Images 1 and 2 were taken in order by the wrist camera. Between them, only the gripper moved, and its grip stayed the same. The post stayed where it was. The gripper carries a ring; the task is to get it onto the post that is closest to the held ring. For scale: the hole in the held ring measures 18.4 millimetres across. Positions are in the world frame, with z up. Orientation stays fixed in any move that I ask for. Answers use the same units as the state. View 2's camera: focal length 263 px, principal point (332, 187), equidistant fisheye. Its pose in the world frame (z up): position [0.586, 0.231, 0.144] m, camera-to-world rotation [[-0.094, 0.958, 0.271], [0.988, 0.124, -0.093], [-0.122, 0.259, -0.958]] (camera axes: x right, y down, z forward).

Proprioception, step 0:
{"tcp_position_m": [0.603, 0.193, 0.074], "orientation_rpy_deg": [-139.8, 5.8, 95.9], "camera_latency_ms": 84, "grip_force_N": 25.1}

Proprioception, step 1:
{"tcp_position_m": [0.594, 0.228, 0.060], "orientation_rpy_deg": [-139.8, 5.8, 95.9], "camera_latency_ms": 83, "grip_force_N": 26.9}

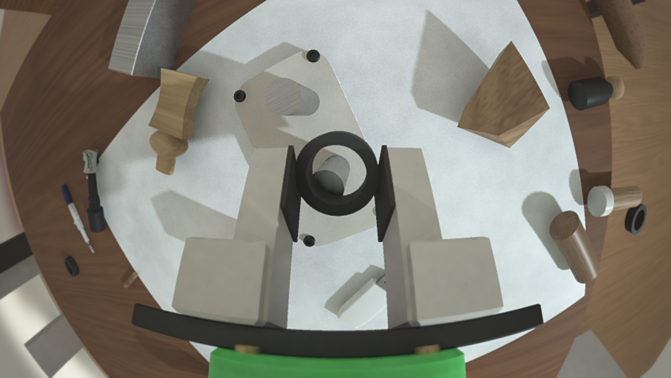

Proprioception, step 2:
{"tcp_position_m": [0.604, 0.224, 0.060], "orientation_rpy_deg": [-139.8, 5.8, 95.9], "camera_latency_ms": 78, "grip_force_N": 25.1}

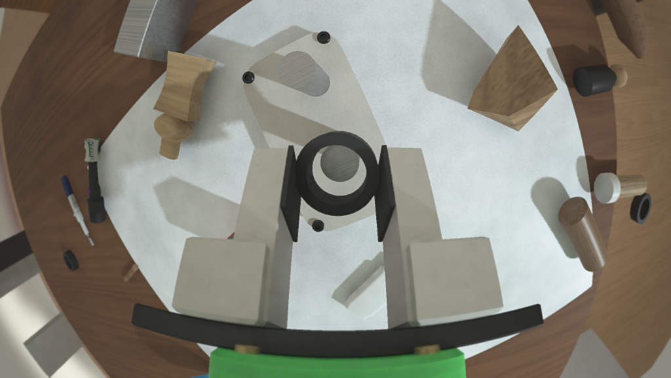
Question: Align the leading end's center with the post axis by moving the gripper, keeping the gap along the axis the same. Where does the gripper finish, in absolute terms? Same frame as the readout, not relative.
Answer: [0.602, 0.224, 0.060]
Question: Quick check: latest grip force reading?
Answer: 25.1 N
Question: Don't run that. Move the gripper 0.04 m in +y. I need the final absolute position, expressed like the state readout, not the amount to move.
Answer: [0.604, 0.264, 0.060]
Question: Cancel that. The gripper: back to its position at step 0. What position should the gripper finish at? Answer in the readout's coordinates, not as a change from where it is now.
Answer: [0.603, 0.193, 0.074]
